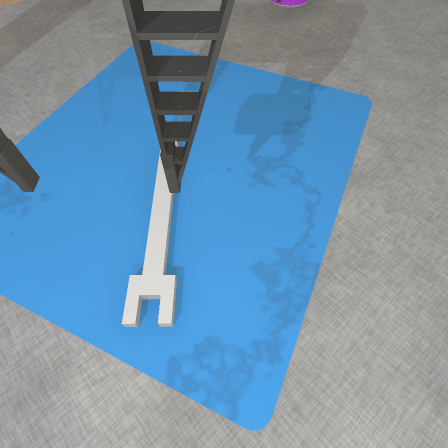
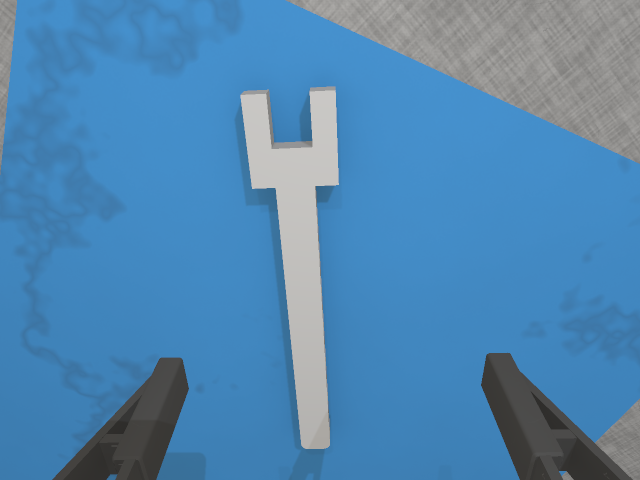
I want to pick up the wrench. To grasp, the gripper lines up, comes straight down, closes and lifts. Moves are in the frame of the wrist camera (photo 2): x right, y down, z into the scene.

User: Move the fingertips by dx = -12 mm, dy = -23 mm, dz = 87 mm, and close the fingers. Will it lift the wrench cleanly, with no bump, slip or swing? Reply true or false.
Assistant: true
